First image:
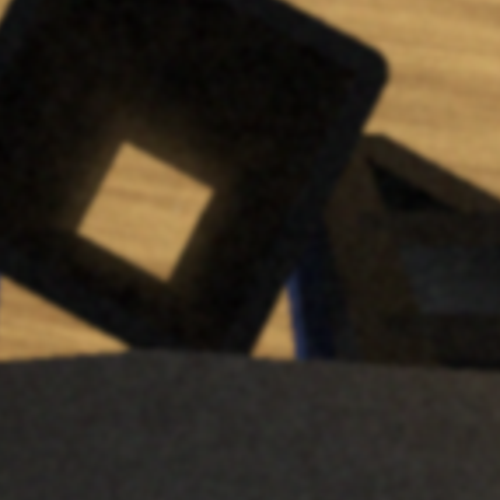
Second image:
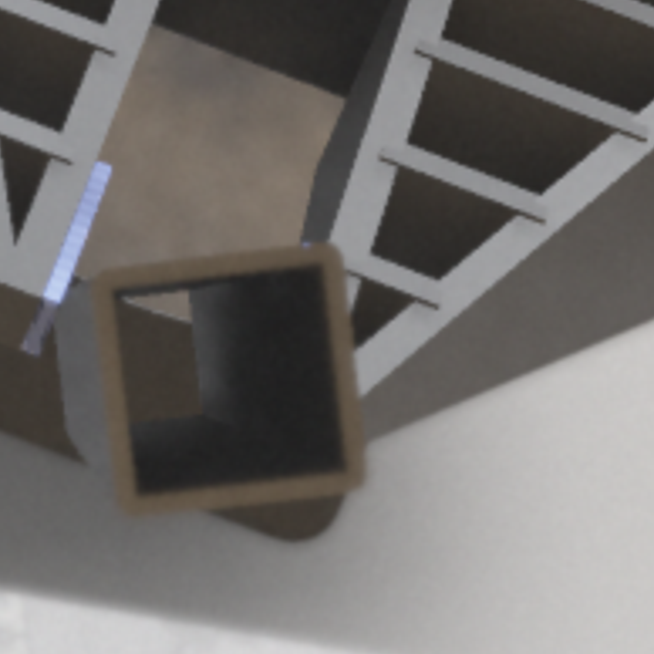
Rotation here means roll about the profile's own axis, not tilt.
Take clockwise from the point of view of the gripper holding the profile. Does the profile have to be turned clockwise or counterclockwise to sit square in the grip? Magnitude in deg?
29° counterclockwise

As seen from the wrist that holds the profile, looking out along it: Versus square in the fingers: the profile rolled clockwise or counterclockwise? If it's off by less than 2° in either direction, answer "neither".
clockwise

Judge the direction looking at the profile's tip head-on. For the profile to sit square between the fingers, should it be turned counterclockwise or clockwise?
clockwise
